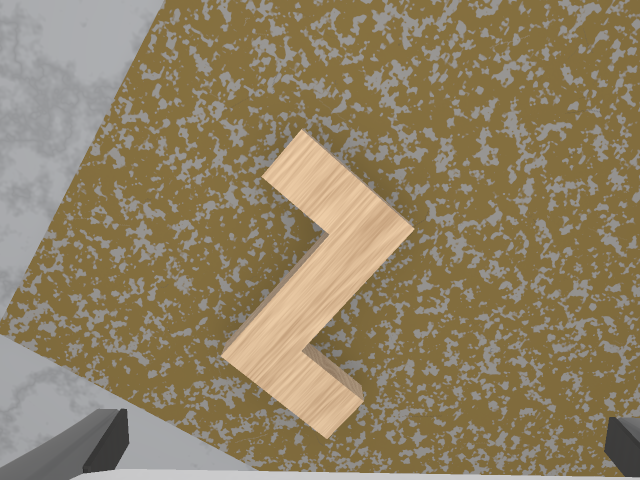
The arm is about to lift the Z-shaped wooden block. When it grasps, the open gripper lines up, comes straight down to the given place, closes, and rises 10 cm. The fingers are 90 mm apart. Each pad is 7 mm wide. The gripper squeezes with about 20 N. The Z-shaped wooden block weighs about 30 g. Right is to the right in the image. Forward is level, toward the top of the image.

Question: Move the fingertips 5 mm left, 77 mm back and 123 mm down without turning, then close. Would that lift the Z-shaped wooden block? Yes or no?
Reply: No

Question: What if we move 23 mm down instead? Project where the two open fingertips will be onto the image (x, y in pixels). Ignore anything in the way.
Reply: (162, 369) and (555, 376)
